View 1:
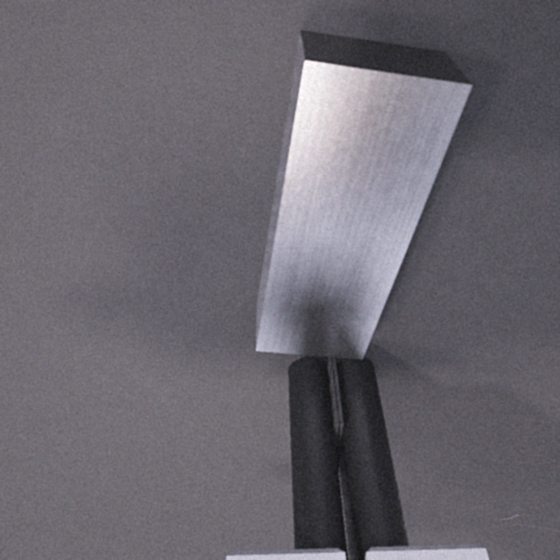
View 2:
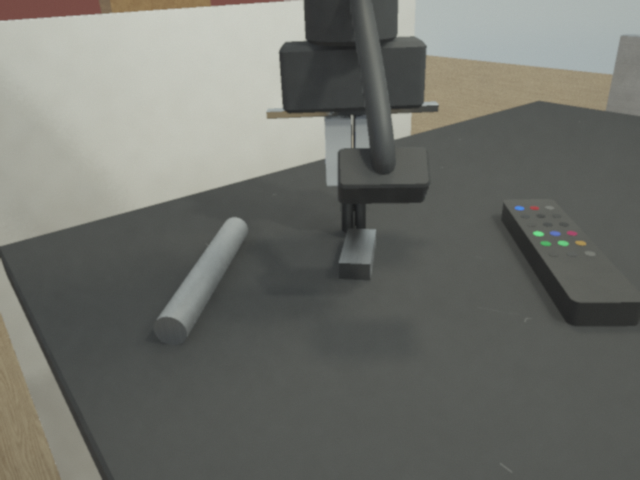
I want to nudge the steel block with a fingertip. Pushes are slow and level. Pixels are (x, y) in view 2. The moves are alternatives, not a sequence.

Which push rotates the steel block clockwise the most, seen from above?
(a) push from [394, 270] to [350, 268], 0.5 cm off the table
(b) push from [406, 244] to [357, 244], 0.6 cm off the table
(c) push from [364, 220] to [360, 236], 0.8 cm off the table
(a)

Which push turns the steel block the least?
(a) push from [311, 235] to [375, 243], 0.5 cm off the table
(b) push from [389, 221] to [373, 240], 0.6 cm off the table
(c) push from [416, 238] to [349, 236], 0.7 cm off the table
(b)

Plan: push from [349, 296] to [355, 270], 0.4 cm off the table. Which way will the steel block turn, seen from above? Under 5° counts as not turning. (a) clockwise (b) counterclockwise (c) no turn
c

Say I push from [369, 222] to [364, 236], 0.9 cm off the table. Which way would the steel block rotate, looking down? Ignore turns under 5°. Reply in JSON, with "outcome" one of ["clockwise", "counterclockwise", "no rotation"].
{"outcome": "no rotation"}

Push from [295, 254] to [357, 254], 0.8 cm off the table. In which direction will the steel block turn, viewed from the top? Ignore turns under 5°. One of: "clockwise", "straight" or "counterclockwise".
counterclockwise

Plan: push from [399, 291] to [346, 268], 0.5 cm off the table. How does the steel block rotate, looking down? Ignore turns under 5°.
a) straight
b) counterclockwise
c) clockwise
c

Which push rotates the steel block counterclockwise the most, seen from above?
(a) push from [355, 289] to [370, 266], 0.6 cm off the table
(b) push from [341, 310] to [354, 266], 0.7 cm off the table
(a)
